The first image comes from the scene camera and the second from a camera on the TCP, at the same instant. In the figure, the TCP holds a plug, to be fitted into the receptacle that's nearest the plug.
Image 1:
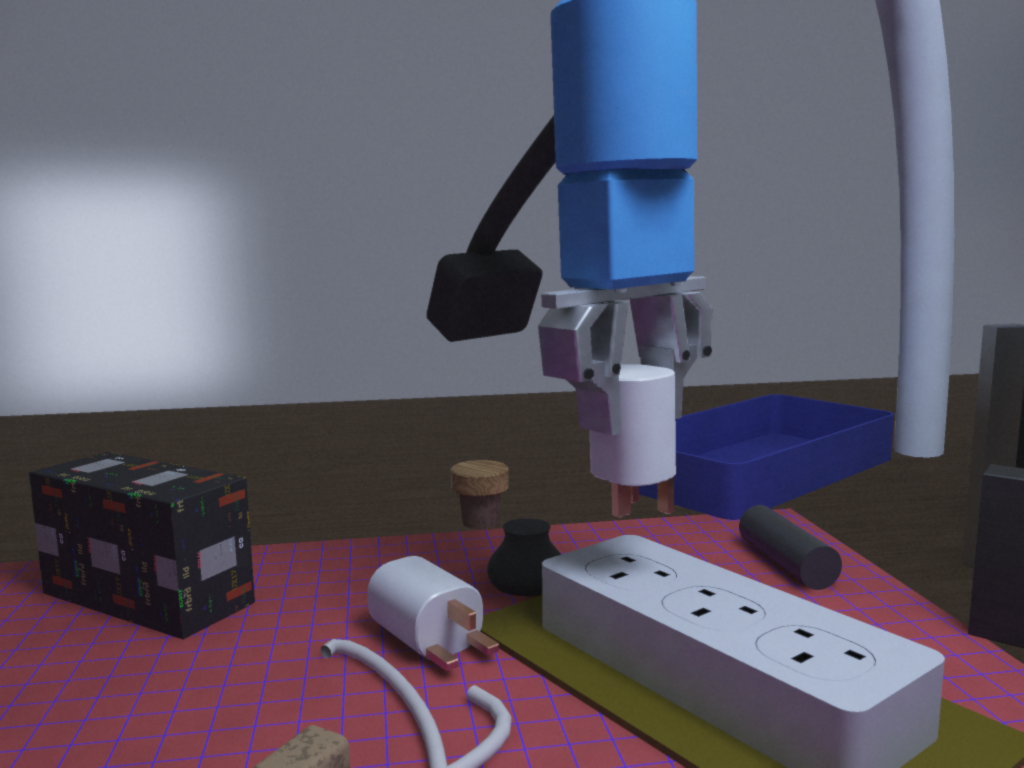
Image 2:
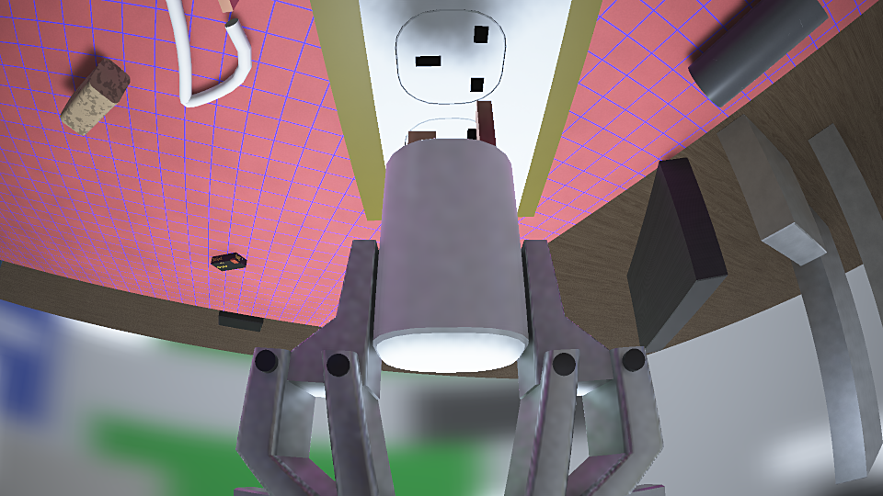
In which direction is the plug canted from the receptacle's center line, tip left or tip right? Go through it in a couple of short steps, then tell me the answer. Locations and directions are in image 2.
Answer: Tip at (448, 134)
50 mm back along its center line: (449, 293)
If it were straight, that would be at (456, 295)
The difference has a component of 6.2 px left
At about 4.28 px/mm, that's 6.2 / 4.28 = 1.4 mm
Its back end leans asin(1.4 / 50) = 2° that way, so its tip points right
So: right
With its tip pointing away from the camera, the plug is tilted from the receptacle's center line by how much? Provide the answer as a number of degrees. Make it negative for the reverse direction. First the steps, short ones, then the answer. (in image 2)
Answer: Tip at (448, 134)
50 mm back along its center line: (449, 293)
If it were straight, that would be at (456, 295)
The difference has a component of 1.6 px toward the camera
At about 1.53 px/mm, that's 1.6 / 1.53 = 1.0 mm
Its back end leans asin(1.0 / 50) = 1° that way, so its tip points away from the camera
So: 1
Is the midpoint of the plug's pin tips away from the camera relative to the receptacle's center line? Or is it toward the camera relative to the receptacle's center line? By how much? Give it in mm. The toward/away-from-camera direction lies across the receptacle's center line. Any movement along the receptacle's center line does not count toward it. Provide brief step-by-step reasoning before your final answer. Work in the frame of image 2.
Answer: Image 2: tip at (448, 134), receptacle at (450, 60)
Image 1: tip at (633, 511), receptacle at (630, 571)
Let g be the gap along the axis, d the offset away from image 2's camera, and s the offset to the right in image 2
s ≈ -2.3 mm
In image 2 it looks 21.6 mm out along the axis: 0.62 g + 0.79 d + 0.01 s = 21.6
In image 1 it looks 27.0 mm out along the axis: 0.92 g - 0.25 d + 0.29 s = 27.0
Solving: g = 30.9 mm, d = 3.1 mm
So: 3.1 mm away
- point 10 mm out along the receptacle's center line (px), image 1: (630, 551)
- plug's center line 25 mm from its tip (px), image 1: (632, 458)
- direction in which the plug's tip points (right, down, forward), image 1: [0.05, 0.98, 0.19]
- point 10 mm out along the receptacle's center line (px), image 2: (452, 79)
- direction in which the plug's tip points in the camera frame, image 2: [0.00, -0.88, 0.47]
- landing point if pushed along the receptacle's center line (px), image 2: (444, 68)
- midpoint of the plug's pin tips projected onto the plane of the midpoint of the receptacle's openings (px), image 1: (632, 574)
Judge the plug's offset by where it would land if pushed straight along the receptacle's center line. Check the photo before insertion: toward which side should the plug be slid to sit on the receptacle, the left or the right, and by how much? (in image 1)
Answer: The left, 1.0 mm
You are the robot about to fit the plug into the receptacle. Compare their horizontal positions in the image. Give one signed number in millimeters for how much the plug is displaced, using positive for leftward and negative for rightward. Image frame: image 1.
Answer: -1.0 mm
